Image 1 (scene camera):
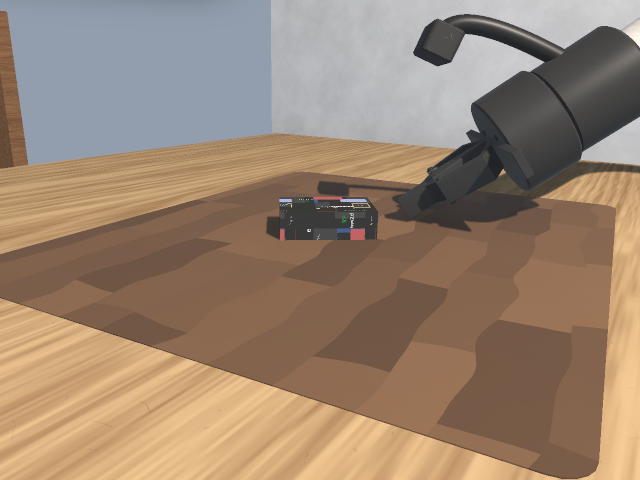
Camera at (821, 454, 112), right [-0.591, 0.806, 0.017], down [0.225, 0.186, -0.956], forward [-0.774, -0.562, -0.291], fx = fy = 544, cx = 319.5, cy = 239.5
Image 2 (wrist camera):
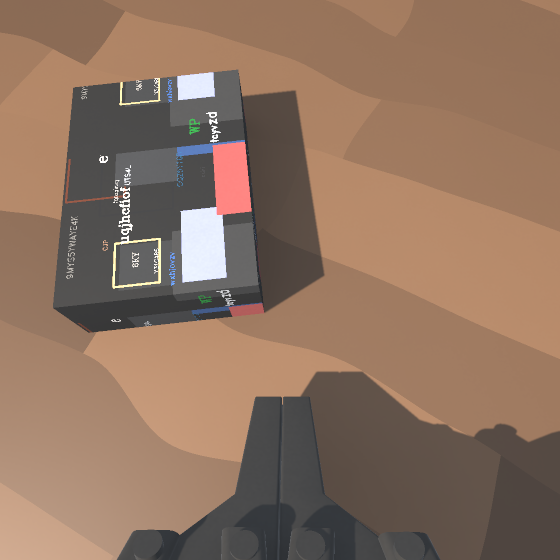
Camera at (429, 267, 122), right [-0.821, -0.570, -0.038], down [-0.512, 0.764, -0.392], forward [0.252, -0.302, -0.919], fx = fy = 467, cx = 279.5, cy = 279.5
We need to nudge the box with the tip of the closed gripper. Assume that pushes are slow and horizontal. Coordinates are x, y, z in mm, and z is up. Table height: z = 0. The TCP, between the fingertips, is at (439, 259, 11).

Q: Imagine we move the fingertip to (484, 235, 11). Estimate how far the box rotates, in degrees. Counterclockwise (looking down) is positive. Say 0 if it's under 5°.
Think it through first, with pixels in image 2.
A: The push goes from (283, 422) to (193, 246).
In image 2, it goes mostly up.
The center of mass is at (165, 196).
The push's line passes through the center of mass.
Pushing up, through the center of mass, slides it with almost no turn.
Answer: 0

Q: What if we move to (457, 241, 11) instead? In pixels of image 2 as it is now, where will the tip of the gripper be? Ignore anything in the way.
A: (263, 316)

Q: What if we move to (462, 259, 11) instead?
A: (204, 366)
